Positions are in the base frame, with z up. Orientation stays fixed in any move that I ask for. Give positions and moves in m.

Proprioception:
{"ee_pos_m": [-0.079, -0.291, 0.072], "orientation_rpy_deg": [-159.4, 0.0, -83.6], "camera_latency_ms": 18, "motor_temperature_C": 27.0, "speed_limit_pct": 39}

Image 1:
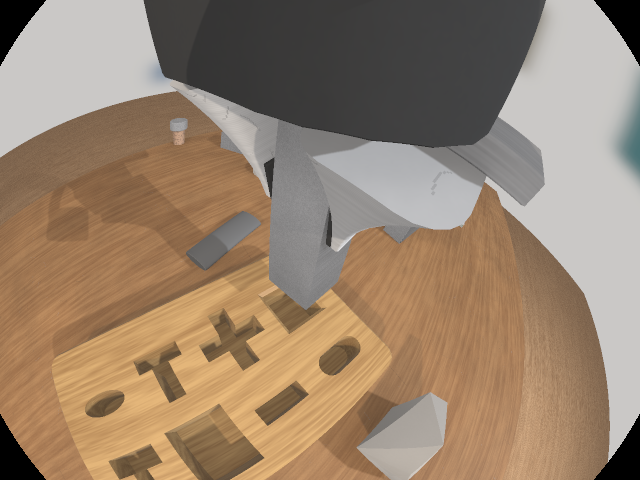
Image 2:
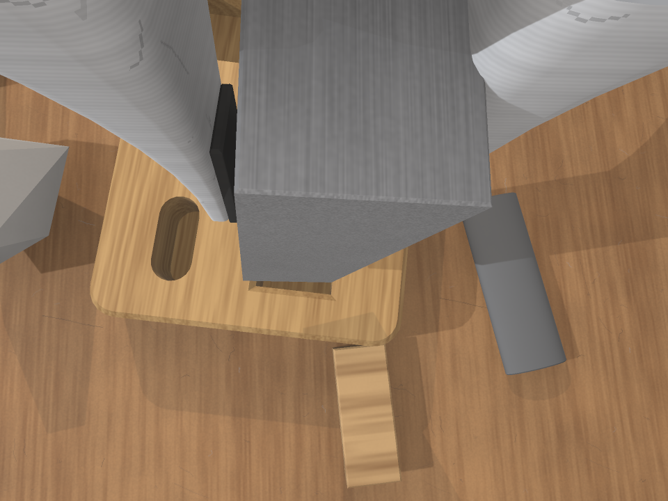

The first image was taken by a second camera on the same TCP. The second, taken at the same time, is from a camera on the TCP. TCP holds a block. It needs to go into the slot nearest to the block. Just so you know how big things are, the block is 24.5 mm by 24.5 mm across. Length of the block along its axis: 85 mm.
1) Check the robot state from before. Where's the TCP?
[-0.079, -0.291, 0.072]
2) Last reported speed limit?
39%
